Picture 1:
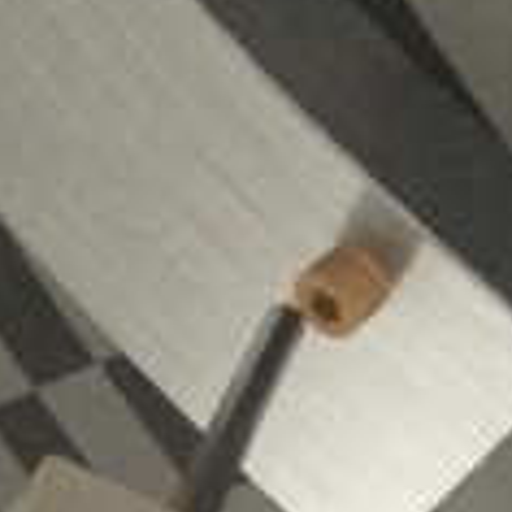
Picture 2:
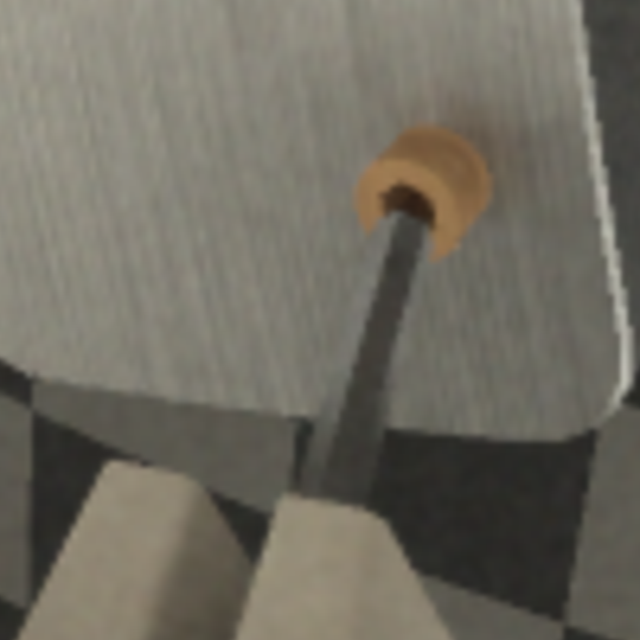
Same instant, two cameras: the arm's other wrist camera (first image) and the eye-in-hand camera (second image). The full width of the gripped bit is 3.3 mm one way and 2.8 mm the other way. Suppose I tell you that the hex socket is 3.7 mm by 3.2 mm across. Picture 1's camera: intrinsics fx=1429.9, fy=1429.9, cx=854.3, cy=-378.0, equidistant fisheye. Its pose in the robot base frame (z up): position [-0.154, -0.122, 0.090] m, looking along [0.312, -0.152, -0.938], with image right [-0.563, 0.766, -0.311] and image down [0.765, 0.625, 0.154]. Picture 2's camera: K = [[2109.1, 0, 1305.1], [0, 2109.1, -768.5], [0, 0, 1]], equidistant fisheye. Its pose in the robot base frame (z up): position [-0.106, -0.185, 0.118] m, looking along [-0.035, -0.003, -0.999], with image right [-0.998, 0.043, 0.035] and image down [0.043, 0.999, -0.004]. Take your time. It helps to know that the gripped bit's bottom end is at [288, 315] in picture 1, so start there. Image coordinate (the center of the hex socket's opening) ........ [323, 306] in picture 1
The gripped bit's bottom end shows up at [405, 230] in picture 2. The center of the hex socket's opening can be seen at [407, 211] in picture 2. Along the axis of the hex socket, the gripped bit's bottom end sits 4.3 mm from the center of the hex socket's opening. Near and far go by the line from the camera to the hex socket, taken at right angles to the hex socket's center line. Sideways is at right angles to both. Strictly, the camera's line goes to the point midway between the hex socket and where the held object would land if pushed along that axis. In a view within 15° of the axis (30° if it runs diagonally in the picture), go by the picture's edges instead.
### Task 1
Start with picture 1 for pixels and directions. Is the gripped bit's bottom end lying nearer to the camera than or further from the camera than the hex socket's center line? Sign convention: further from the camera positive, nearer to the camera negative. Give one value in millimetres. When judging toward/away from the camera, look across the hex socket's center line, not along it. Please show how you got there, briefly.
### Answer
Picture 1: tip at [288, 315], hex socket at [323, 306]
Picture 2: tip at [405, 230], hex socket at [407, 211]
Let g be the gap along the axis, d the offset away from picture 1's camera, and s the offset downward in picture 1
s ≈ -1.2 mm
In picture 1 it looks 2.5 mm out along the axis: 0.81 g + 0.59 d = 2.5
In picture 2 it looks 0.6 mm across the axis (right is positive): -0.82 d + 0.57 s = 0.6
Solving: g = 4.2 mm, d = -1.6 mm
So: -1.6
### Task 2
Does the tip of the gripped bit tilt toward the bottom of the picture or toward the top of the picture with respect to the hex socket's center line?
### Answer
Up
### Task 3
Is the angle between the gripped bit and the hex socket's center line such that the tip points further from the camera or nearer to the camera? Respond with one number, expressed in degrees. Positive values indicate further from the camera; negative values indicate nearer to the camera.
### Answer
8
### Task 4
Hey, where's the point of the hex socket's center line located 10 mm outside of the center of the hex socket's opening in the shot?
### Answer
[245, 373]
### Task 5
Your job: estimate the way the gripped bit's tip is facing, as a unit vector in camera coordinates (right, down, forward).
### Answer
[0.01, -0.27, 0.96]
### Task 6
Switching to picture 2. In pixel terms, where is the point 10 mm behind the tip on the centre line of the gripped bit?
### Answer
[366, 368]
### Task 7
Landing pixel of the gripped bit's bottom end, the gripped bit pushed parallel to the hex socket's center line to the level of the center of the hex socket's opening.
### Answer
[433, 197]
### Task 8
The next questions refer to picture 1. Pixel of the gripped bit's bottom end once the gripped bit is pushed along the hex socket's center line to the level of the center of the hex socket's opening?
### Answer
[321, 287]
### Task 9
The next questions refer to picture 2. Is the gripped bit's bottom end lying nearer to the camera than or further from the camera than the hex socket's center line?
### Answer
Nearer
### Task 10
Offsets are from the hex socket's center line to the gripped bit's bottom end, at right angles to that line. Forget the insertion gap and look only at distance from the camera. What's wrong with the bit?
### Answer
Too close to the camera.
